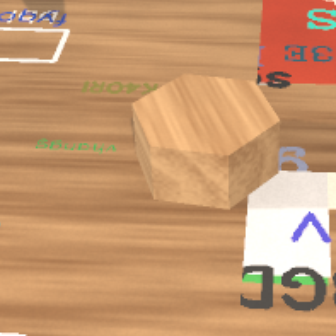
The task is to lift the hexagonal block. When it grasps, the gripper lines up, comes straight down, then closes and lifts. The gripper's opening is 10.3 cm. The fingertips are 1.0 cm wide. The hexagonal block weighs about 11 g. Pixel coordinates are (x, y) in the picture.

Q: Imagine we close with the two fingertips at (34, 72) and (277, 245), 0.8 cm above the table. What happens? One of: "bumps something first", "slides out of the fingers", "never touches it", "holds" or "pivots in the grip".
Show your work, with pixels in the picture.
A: Way in: clear.
The fingers overlap it by 1.0 cm from their tips.
They meet a corner or a slope.
That's too steep for friction to hold.
Answer: slides out of the fingers
